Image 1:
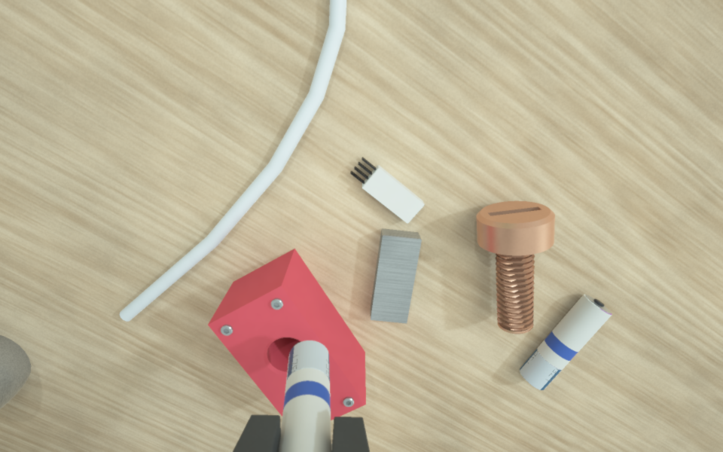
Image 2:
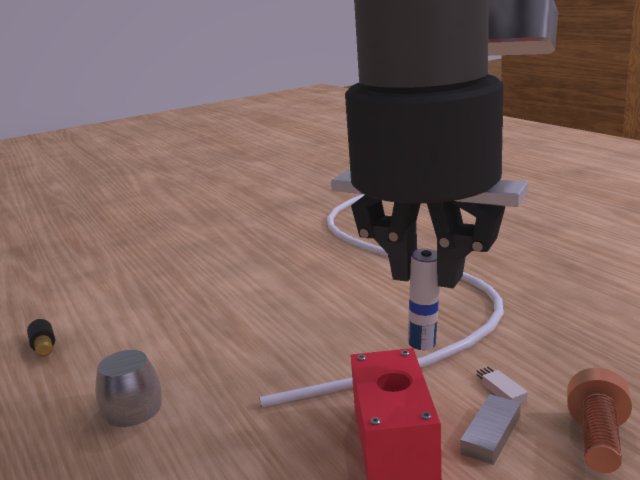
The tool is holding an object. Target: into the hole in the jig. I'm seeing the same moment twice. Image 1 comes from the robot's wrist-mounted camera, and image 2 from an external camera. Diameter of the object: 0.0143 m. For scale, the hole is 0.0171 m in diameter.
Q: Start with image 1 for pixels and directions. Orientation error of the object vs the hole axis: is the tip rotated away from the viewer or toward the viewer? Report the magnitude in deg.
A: 1 degree toward
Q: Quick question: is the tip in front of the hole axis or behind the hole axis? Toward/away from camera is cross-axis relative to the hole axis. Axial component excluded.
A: in front
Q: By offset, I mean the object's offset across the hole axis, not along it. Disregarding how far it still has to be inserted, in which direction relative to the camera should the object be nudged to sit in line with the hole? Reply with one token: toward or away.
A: away
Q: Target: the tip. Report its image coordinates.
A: (309, 356)
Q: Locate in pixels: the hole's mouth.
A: (287, 356)
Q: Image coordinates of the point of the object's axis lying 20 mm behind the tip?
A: (307, 397)
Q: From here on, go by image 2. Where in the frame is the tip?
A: (421, 342)
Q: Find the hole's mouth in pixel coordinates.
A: (393, 380)
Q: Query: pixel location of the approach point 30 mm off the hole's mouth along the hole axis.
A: (390, 328)
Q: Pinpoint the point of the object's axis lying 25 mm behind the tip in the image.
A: (423, 300)
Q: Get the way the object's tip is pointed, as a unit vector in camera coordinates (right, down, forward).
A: [0.02, 0.90, 0.43]
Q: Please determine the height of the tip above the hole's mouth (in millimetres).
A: 16.8
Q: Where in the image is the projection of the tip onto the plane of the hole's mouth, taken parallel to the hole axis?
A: (422, 370)
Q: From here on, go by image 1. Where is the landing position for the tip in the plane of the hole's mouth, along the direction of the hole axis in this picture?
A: (313, 329)
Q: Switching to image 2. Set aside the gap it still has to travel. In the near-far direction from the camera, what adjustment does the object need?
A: Move it nearer the camera.
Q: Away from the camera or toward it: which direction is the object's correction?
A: Toward the camera.
